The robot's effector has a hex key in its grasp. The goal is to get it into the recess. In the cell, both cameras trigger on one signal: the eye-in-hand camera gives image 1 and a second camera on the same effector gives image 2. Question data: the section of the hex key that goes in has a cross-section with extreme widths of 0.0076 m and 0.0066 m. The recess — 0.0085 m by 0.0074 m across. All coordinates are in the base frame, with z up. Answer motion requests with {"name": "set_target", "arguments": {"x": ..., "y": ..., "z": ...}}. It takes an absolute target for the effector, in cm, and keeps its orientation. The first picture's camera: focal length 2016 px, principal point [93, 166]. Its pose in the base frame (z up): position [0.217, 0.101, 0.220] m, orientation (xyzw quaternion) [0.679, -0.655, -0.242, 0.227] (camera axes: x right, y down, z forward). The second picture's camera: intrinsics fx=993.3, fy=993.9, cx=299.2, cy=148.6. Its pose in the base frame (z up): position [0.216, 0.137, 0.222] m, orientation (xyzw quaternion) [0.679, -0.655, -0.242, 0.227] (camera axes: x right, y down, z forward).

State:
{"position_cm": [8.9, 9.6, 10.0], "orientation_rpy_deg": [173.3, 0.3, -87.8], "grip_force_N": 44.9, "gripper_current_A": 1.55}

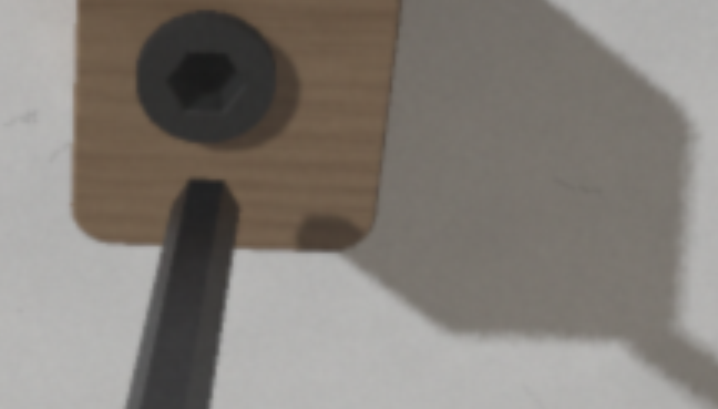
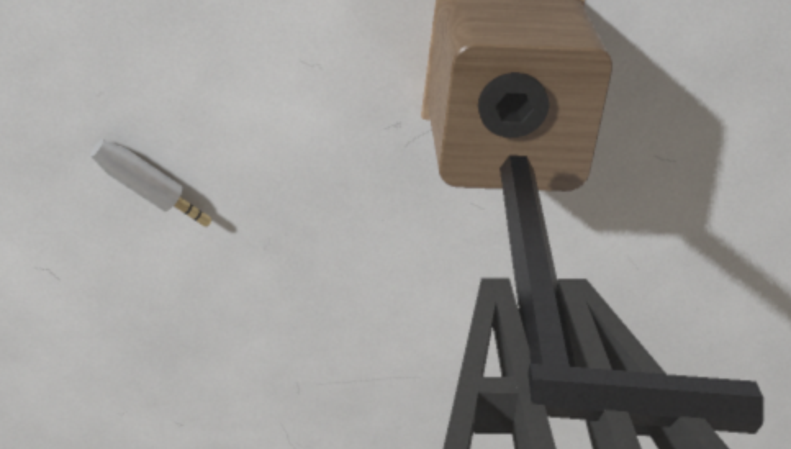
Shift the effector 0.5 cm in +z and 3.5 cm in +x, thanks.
{"name": "set_target", "arguments": {"x": 12.4, "y": 9.6, "z": 10.5}}

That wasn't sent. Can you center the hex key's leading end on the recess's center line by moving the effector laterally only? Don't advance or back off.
{"name": "set_target", "arguments": {"x": 9.9, "y": 9.6, "z": 9.9}}
